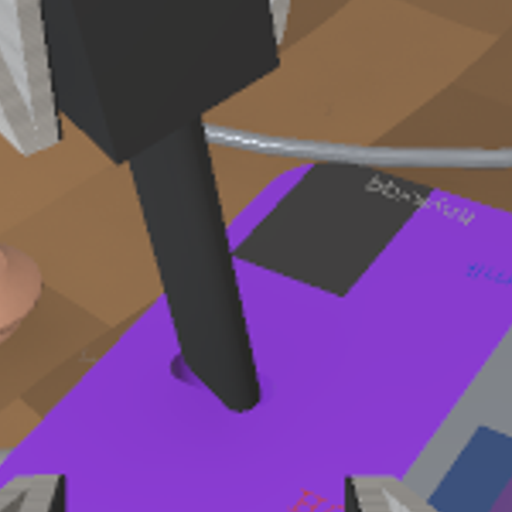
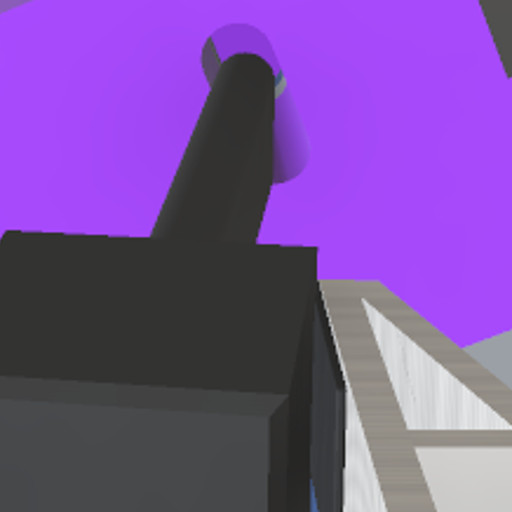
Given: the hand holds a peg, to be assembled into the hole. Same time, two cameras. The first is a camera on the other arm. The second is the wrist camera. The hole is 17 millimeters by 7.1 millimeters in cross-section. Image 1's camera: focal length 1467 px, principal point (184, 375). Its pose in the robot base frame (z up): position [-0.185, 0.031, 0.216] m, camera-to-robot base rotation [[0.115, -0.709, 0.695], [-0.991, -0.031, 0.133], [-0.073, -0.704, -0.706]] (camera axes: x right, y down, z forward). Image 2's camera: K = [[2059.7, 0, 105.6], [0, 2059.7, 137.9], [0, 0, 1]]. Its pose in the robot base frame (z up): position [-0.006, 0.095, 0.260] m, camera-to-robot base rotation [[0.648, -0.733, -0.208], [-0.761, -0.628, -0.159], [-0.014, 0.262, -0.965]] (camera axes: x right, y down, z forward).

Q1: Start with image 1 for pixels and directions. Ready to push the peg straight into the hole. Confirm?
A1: Not yet. Tilt the peg's back end 5.8 degrees right and 7.4 degrees farther from the camera, pivoting on its tip. Roll it 22.4 degrees counterclockwise, as seen from its back end. Move the peg 2 mm farther from the camera. Then guide it straight in.
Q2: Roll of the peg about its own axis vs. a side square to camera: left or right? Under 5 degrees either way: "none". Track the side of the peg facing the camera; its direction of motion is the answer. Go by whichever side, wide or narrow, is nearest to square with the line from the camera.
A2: right
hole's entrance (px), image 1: (222, 377)
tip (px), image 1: (221, 376)
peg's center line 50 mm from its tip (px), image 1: (158, 121)
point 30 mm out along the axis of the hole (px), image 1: (209, 216)
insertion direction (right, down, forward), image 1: [0.07, 0.70, 0.71]
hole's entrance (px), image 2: (256, 104)
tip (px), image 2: (245, 128)
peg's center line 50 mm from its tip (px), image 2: (175, 335)
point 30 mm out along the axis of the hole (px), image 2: (276, 192)
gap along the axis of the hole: 2 mm
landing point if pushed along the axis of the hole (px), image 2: (244, 122)
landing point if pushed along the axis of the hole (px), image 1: (222, 388)
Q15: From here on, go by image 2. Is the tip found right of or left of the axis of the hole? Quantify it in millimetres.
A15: left, 1 mm
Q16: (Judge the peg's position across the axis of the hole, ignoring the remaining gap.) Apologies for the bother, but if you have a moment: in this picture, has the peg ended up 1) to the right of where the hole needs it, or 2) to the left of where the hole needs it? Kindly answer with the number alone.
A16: 2
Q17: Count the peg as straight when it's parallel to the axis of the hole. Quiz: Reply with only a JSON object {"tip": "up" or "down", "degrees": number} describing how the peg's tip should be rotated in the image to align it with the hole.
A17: {"tip": "down", "degrees": 3.2}
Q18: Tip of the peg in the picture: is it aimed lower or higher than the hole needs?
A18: higher
